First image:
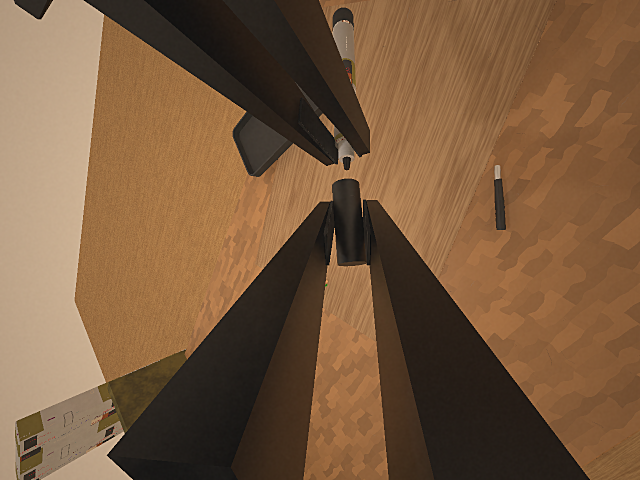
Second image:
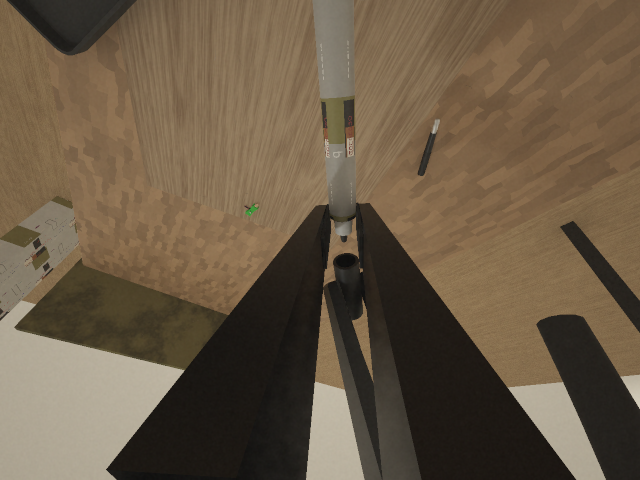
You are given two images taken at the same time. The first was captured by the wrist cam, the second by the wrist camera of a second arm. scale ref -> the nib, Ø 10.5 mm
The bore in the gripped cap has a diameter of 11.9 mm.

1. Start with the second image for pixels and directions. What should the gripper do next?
Tilt the gripped cap's back end 4° left, pivoting on its leading end. Shift the gripped cap 4 mm away from the camera. Then guide it straight on.

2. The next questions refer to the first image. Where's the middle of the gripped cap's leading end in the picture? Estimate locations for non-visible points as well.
[345, 184]

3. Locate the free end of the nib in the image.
[346, 169]

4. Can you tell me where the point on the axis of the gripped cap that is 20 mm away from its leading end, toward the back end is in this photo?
[348, 218]

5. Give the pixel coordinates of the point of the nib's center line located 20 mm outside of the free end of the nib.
[347, 200]

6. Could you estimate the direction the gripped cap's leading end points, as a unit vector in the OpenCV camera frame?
[-0.06, -0.96, 0.26]

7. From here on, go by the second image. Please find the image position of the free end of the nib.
[344, 240]

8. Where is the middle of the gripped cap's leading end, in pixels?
[345, 260]

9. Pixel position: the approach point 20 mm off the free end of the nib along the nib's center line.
[345, 266]

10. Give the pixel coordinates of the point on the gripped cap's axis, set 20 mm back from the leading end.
[348, 284]

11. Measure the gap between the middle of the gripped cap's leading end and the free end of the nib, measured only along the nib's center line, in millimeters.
12

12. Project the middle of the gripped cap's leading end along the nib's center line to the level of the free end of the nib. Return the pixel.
[345, 244]

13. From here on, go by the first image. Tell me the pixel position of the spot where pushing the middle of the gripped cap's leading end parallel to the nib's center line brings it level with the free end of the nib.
[344, 166]

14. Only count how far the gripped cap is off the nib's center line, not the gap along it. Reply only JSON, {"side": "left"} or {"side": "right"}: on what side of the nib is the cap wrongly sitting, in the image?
{"side": "left"}

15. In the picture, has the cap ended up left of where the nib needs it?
Yes
